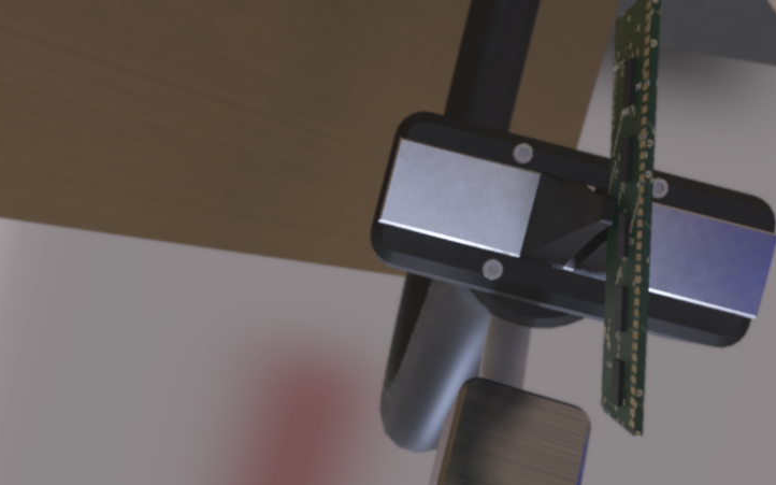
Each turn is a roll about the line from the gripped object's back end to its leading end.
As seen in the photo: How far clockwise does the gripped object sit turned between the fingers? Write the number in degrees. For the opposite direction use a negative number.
-13

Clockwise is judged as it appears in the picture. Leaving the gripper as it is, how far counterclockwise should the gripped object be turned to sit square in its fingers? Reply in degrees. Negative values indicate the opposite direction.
-13

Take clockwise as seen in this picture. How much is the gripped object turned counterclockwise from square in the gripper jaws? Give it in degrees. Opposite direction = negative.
13

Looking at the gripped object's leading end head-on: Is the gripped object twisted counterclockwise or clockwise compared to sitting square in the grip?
Counterclockwise
